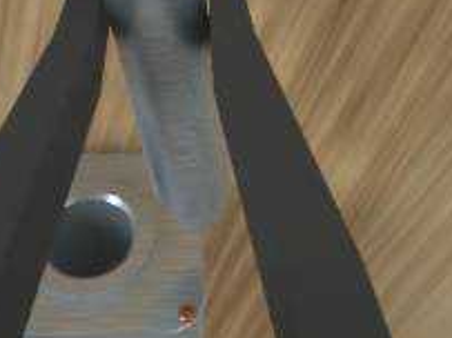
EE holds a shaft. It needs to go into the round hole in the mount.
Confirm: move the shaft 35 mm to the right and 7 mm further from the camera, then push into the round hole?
Not yet. That move goes the wrong way. Swing the shaft's rear end 8.9° to the right, pivoting on its tip. Shift the shaft 35 mm to the left and 7 mm further from the camera. Then slide it straight in.
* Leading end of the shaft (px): (199, 209)
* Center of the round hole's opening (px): (88, 233)
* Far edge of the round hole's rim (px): (90, 196)
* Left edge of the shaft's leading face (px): (176, 213)
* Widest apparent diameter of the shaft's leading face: 46 px
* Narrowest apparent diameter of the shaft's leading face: 39 px
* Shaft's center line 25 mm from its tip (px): (188, 154)
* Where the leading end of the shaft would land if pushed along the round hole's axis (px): (198, 245)
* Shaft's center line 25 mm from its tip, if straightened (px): (201, 153)
